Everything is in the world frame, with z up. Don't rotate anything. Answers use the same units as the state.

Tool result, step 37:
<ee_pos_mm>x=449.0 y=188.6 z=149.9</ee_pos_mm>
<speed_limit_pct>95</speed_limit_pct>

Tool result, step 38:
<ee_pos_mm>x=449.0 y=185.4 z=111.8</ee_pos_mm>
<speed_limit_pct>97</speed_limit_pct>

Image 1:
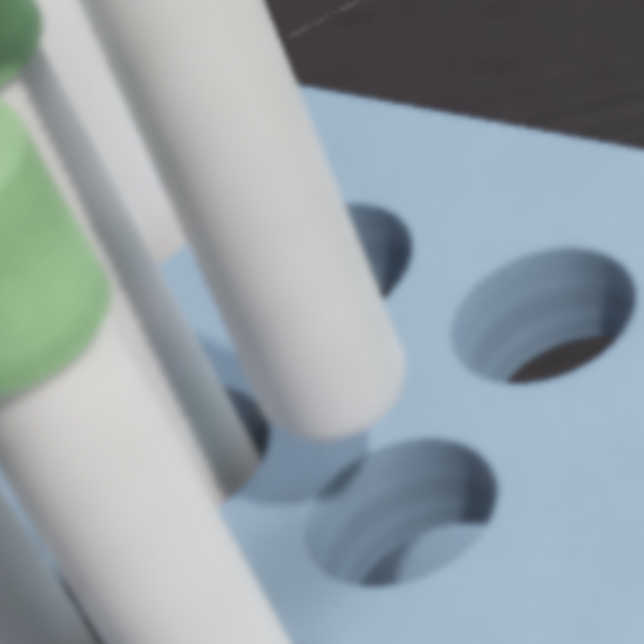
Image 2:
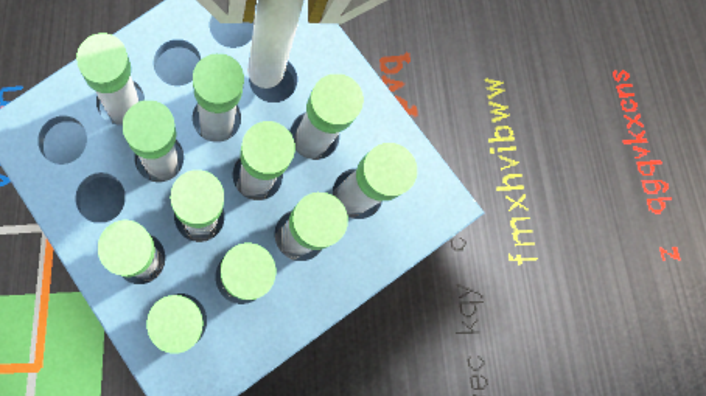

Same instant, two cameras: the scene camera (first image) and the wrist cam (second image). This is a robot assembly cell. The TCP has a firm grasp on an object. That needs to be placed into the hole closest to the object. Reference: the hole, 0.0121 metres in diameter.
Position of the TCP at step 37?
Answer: x=449.0 y=188.6 z=149.9
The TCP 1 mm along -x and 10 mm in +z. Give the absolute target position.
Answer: x=448.0 y=185.4 z=121.8
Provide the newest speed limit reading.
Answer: 97%
